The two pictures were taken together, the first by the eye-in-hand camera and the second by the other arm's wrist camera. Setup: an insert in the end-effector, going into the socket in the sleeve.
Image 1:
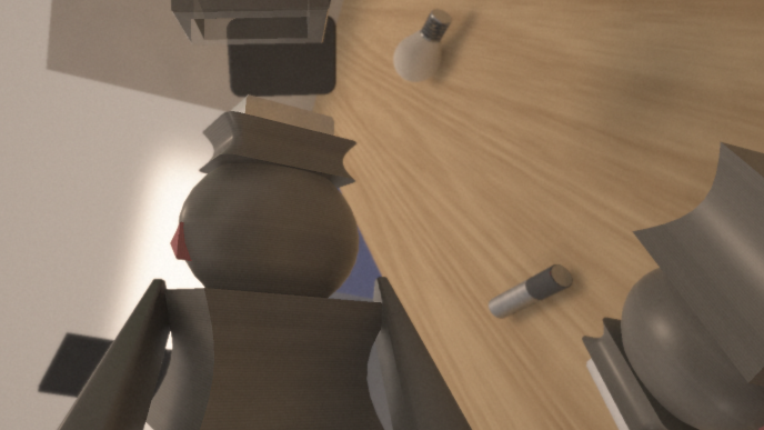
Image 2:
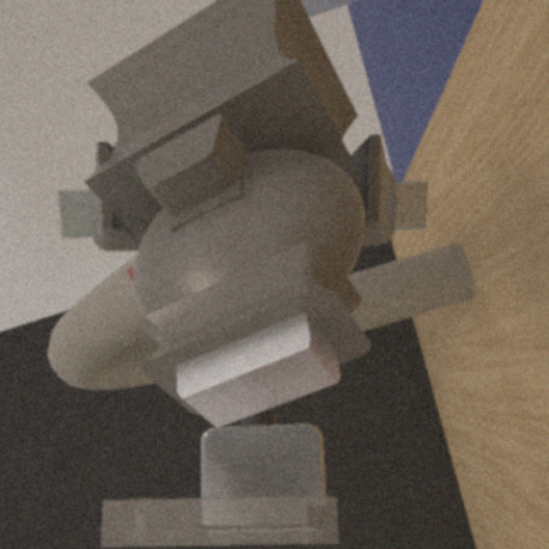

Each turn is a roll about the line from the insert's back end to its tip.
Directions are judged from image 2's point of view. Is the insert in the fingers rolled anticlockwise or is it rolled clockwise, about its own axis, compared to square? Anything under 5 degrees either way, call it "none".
anticlockwise
